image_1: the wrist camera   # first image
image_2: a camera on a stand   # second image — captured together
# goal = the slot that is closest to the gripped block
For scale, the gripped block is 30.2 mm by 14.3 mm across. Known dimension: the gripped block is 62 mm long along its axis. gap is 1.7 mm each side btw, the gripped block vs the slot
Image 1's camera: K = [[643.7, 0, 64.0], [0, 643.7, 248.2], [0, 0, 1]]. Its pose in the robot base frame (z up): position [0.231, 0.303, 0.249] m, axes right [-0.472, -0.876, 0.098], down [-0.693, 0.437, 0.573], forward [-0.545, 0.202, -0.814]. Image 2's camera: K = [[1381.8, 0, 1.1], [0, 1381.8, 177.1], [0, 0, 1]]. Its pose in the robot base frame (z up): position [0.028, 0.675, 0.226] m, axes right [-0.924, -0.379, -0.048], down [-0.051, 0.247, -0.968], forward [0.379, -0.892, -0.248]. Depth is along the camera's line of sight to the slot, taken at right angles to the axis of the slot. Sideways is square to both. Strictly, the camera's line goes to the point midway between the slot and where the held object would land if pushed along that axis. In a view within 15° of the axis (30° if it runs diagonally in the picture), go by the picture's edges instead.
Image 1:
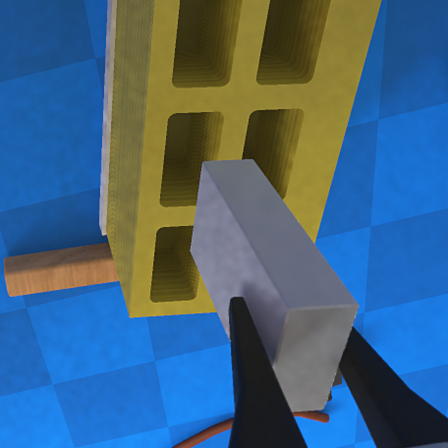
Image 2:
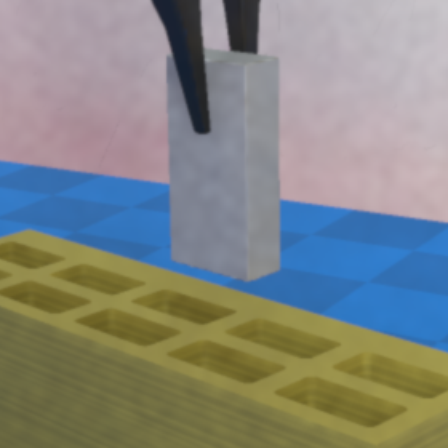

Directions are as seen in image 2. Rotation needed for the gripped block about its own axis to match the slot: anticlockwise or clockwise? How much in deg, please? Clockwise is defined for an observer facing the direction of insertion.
0°
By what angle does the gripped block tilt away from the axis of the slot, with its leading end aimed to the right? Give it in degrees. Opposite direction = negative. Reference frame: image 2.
0
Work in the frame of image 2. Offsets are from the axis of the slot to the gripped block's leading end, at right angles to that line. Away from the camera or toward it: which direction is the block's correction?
Toward the camera.
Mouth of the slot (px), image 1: [190, 161]
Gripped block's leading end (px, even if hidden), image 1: [220, 207]
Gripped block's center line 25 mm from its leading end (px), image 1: [249, 258]
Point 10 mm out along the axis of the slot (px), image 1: [199, 176]
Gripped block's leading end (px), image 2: [224, 265]
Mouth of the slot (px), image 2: [225, 360]
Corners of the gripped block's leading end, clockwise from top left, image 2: [172, 260], [203, 250], [279, 270], [247, 282]
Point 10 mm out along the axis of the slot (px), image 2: [225, 329]
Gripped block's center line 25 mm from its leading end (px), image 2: [223, 183]
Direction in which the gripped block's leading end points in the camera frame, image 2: [0.06, 0.97, 0.25]
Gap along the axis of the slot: 29 mm
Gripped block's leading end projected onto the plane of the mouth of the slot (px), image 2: [225, 359]
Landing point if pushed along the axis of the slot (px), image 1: [193, 159]
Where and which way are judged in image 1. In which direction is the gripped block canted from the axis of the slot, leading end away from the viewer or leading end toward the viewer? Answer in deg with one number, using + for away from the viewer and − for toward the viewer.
0
